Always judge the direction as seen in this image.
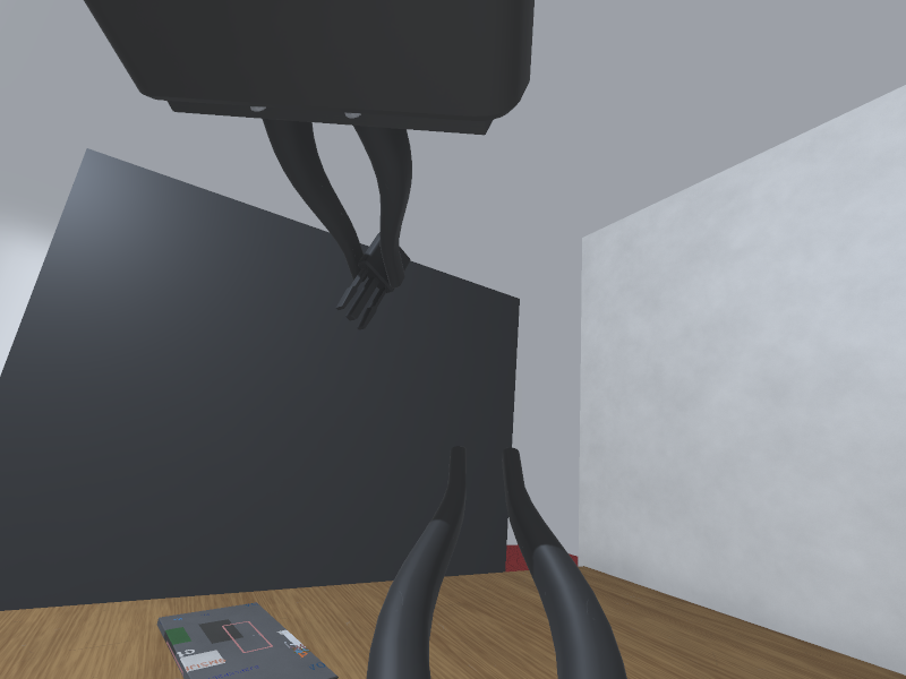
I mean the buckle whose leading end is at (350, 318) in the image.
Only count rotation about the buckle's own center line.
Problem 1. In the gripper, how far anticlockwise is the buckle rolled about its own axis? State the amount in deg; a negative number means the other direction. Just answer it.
31
